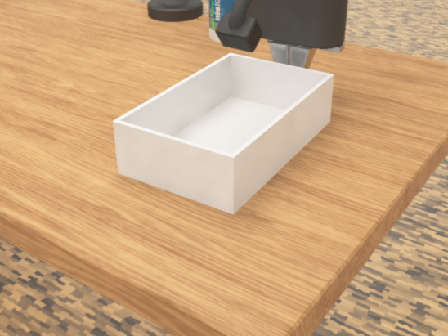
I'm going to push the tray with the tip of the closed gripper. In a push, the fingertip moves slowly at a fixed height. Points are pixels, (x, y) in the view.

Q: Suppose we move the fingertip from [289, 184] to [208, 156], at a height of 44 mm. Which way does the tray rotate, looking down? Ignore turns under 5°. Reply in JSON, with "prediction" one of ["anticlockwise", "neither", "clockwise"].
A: {"prediction": "clockwise"}

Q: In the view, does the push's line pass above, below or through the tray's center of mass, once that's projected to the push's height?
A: Below it

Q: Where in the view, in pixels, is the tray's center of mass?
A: [231, 129]
